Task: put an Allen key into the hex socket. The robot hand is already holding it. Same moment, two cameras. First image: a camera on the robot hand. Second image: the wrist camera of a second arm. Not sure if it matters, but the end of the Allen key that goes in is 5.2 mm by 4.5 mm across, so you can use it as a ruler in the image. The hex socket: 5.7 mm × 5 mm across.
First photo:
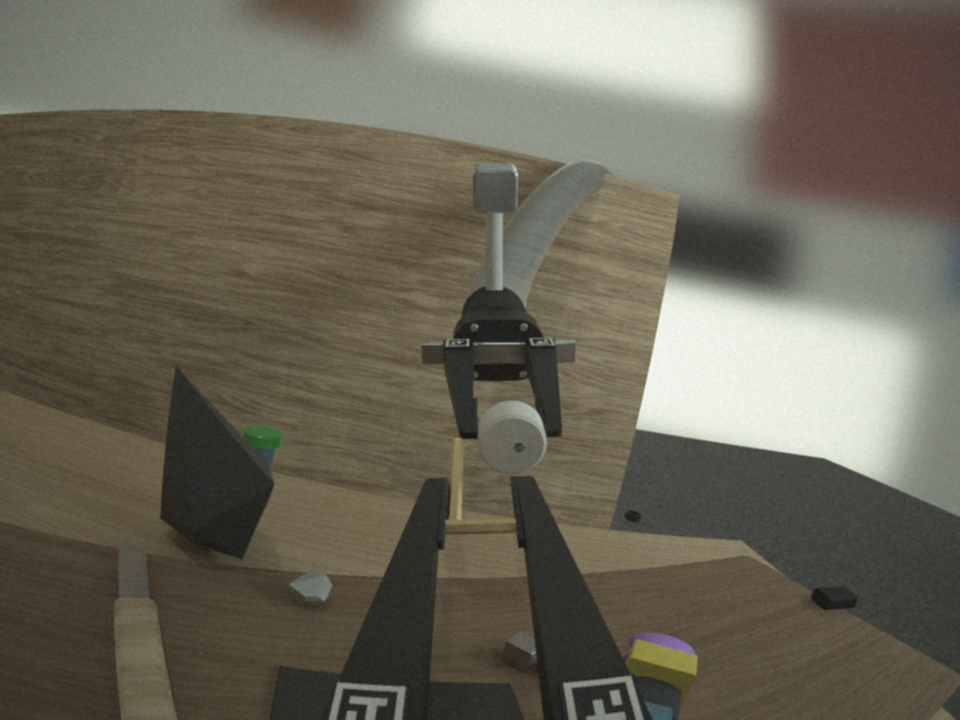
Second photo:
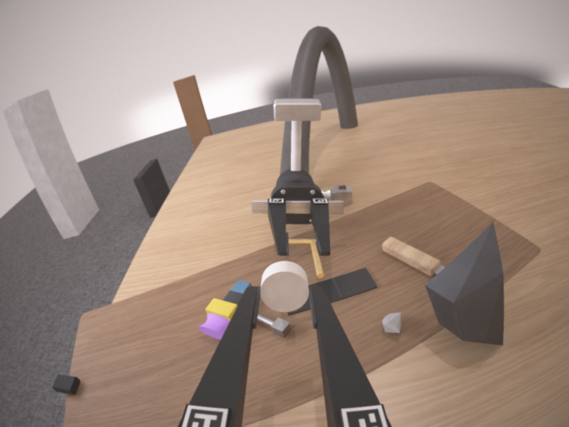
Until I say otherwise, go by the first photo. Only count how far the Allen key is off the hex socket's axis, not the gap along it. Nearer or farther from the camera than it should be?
nearer

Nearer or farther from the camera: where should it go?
farther

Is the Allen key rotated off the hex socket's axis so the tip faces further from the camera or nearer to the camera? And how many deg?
nearer, 1°
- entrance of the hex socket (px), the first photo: (519, 447)
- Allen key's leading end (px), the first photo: (457, 441)
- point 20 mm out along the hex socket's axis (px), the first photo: (522, 470)
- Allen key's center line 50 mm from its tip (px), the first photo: (454, 508)
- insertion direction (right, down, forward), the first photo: [-0.01, -0.33, 0.94]
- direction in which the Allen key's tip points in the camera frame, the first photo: [-0.01, -0.34, 0.94]
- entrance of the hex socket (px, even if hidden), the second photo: (280, 281)
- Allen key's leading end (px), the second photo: (320, 275)
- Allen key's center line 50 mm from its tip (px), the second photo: (314, 247)
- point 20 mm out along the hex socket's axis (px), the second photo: (280, 267)
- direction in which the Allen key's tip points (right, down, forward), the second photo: [0.00, 0.29, -0.96]
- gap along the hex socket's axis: 0.4 mm
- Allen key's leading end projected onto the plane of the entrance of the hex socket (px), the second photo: (320, 276)
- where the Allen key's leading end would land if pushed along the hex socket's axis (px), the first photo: (457, 441)
